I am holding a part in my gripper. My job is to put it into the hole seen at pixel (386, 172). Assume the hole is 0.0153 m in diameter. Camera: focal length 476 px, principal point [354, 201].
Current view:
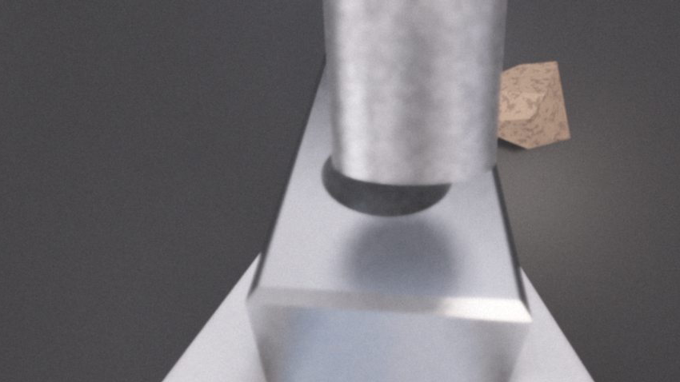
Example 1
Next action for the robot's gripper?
Tilt the part's tail end 3° right and 20° closer to the camera, pivoting on its tip. Shift the part 2.6 mm left and 7.8 mm farther from the camera. Then slide it straight in.
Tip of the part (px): [412, 159]
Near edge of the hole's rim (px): [382, 216]
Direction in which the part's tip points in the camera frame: [0.04, 0.94, 0.35]
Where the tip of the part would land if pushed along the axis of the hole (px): [407, 219]
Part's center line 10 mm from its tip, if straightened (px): [420, 57]
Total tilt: 21°
